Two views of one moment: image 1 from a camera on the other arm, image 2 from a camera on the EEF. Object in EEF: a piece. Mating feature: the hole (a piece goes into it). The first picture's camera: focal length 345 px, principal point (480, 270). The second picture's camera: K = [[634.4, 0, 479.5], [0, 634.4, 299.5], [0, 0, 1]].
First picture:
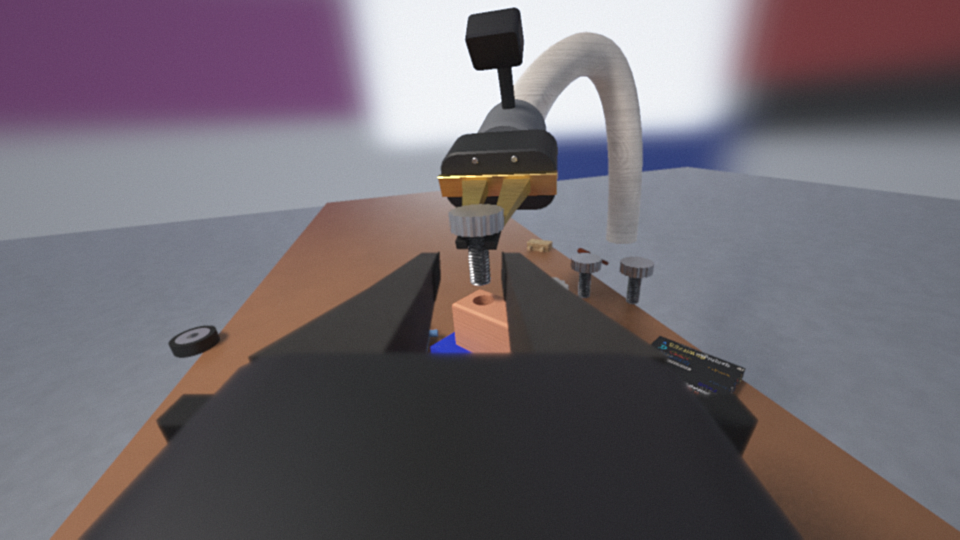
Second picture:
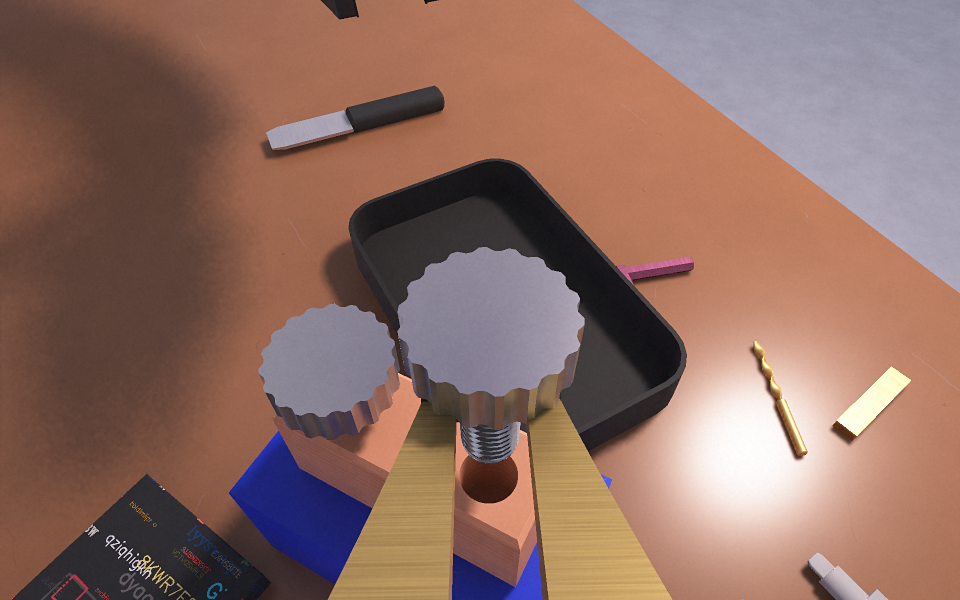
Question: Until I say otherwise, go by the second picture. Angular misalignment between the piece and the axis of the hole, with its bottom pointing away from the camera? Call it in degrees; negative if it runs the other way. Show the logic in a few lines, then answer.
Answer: Bottom at (489, 437)
50 mm back along its center line: (490, 329)
If it were straight, that would be at (490, 329)
The difference has a component of 0.0 px farther from the camera
At about 3.83 px/mm, that's 0.0 / 3.83 = 0.0 mm
Its upper end leans asin(0.0 / 50) = 0° that way
Answer: 0
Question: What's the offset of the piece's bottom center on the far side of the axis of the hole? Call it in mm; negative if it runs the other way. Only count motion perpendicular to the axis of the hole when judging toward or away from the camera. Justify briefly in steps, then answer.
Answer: The second picture: bottom at (489, 437), hole at (488, 474)
The first picture: bottom at (480, 281), hole at (483, 300)
Let g be the gap along the axis, d the offset away from the second picture's camera, and s the offset to the right in the second picture
s ≈ 0.3 mm
In the second picture it looks 9.7 mm out along the axis: 0.4 g + 0.92 d = 9.7
In the first picture it looks 13.9 mm out along the axis: 0.88 g - 0.45 d + 0.13 s = 13.9
Solving: g = 17.3 mm, d = 3.0 mm
Answer: +3.0
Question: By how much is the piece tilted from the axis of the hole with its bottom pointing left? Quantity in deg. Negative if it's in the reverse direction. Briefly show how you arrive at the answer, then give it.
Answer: Bottom at (489, 437)
50 mm back along its center line: (490, 329)
If it were straight, that would be at (490, 329)
The difference has a component of 0.0 px left
At about 4.73 px/mm, that's 0.0 / 4.73 = 0.0 mm
Its upper end leans asin(0.0 / 50) = 0° that way
Answer: 0
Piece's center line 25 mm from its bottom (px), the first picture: (478, 250)
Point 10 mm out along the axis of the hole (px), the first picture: (482, 288)
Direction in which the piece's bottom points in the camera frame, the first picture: [0.06, 0.92, 0.39]
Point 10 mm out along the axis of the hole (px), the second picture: (488, 460)
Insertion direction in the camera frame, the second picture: [0.01, 0.63, 0.78]
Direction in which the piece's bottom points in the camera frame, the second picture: [0.01, 0.63, 0.78]
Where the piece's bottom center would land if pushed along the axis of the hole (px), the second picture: (489, 464)
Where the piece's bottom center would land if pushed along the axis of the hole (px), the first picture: (482, 302)
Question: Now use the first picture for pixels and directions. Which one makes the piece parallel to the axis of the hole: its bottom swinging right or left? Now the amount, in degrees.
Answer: 0°
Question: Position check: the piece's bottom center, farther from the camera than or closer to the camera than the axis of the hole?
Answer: Closer
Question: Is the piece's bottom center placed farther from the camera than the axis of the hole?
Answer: No
